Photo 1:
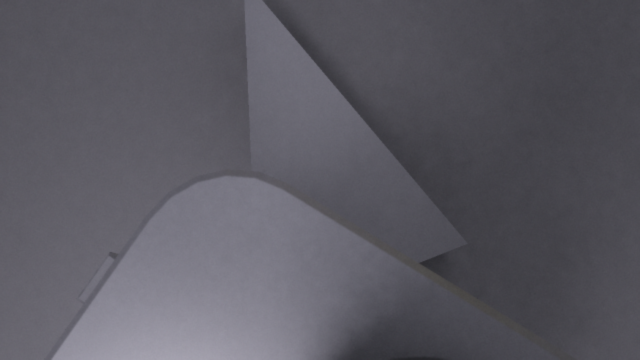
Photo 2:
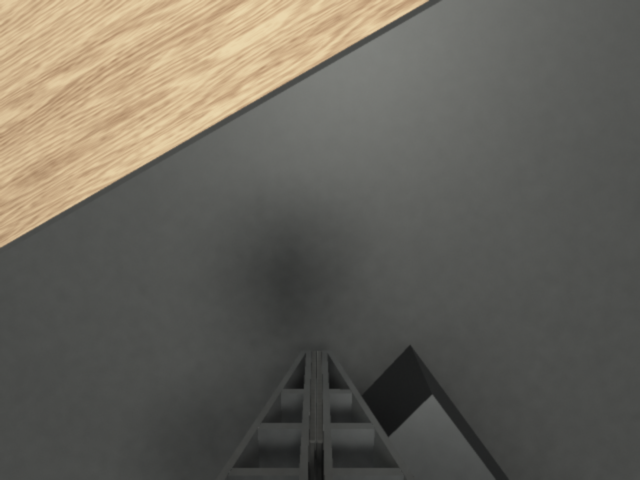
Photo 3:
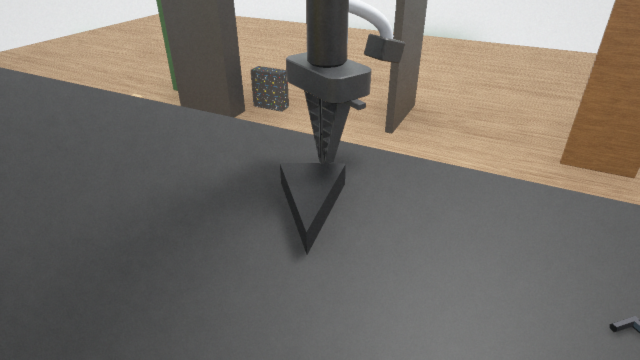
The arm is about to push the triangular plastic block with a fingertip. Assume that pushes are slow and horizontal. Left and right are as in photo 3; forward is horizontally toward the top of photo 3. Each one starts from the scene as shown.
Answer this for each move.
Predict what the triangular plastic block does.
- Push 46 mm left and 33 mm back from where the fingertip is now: It slides, and turns counterclockwise by about 25° (seen from above).
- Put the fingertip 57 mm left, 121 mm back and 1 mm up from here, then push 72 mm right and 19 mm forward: It slides, and turns counterclockwise by about 45° (seen from above).
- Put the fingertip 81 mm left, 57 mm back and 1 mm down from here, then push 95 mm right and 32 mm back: It slides, and turns counterclockwise by about 40° (seen from above).
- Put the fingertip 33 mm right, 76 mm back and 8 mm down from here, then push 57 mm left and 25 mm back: It slides, and turns clockwise by about 30° (seen from above).
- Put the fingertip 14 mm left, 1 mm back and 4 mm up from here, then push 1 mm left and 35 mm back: It slides along with almost no turn.
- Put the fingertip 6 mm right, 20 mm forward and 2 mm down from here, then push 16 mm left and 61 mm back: It slides along with almost no turn.
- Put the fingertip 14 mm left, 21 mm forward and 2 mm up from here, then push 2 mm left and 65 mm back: It slides along with almost no turn.
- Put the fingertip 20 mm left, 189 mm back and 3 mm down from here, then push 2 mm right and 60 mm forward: It slides along with almost no turn.
